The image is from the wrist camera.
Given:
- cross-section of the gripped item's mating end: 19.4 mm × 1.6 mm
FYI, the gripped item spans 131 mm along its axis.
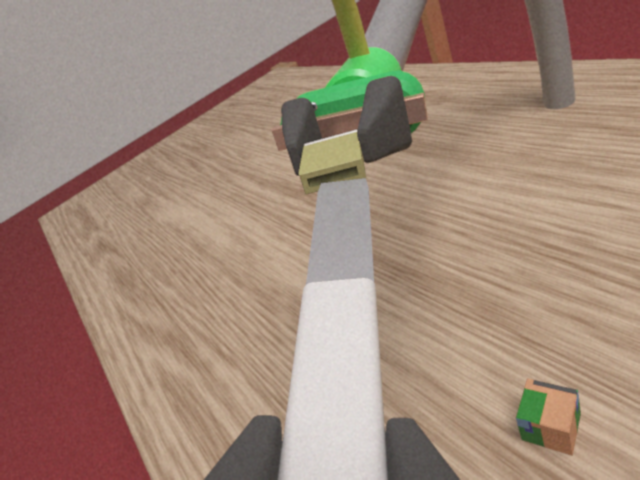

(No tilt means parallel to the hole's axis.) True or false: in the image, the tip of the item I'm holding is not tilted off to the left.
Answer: True

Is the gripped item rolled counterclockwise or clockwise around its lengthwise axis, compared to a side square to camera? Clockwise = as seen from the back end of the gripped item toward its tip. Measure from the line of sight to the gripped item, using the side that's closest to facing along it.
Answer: counterclockwise

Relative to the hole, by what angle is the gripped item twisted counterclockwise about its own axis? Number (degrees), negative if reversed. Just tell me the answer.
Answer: -7

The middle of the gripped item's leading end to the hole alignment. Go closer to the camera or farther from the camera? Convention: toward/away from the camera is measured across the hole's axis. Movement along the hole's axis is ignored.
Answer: farther

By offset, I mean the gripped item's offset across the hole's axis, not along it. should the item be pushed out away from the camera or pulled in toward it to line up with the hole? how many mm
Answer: pushed out away from the camera, 4.1 mm

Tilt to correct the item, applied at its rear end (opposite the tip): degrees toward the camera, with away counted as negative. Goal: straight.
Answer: 5°

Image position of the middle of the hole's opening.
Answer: (332, 176)

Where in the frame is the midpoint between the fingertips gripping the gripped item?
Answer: (333, 443)

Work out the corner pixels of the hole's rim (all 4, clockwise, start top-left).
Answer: (306, 178), (356, 165), (359, 175), (309, 188)

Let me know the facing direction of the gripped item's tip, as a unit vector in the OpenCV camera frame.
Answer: [0.06, -0.57, 0.82]

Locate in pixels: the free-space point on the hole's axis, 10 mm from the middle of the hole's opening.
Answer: (332, 185)

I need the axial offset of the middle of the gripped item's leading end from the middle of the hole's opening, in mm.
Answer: 15.9

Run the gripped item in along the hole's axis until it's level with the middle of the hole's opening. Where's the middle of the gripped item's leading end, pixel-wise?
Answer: (342, 167)
